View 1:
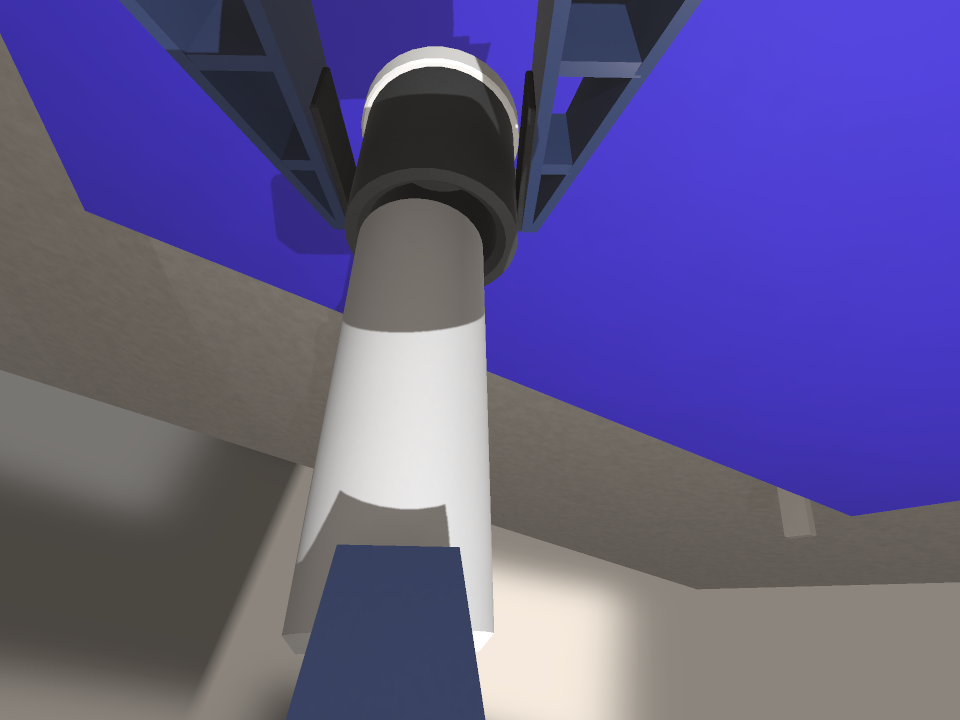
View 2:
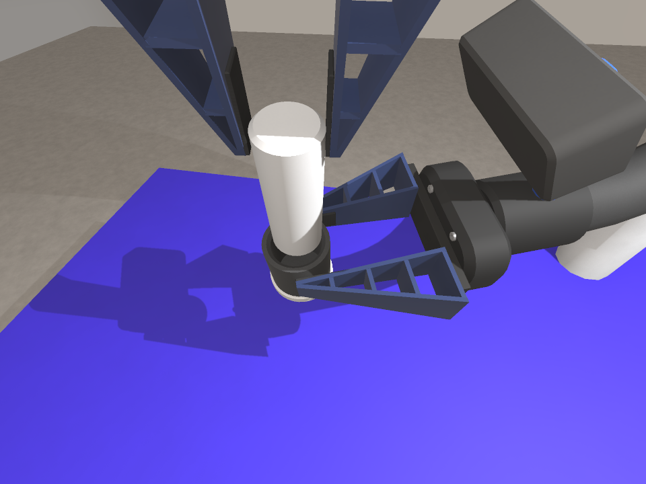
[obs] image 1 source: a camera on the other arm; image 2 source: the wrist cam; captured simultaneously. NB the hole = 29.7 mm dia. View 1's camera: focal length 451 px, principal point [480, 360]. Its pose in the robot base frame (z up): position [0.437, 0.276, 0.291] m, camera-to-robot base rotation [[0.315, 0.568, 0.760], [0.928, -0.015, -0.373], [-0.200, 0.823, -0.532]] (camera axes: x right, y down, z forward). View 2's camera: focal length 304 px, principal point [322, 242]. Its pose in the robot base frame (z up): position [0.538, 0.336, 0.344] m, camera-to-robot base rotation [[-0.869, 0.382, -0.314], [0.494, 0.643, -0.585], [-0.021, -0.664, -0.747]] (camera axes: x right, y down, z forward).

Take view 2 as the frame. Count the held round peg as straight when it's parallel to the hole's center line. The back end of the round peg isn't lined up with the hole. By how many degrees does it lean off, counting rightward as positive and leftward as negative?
+3°
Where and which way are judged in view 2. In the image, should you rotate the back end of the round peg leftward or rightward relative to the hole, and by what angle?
Leftward, 3°
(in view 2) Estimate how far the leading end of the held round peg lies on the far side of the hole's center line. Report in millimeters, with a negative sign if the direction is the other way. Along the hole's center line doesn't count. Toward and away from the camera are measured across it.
2.1
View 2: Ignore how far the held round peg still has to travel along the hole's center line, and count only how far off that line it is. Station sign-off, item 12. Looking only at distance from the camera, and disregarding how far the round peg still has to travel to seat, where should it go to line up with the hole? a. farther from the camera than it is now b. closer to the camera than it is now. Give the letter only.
b
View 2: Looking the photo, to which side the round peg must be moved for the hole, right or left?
Left
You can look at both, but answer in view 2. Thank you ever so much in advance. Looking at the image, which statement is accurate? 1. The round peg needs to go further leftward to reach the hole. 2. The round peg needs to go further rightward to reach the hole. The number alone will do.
1
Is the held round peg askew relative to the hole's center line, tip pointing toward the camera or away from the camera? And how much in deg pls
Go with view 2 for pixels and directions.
away, 2°
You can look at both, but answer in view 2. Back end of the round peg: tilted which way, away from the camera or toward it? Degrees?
Toward the camera, 2°
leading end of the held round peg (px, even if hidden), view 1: [421, 244]
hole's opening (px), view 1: [432, 242]
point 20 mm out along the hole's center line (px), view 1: [426, 313]
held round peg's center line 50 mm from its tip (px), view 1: [405, 457]
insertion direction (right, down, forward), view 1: [0.01, -0.86, 0.51]
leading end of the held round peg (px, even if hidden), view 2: [297, 235]
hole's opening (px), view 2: [295, 241]
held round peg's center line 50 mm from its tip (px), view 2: [291, 175]
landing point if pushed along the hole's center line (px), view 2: [297, 237]
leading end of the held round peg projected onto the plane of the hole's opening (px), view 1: [422, 238]
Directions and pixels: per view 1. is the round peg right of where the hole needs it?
no
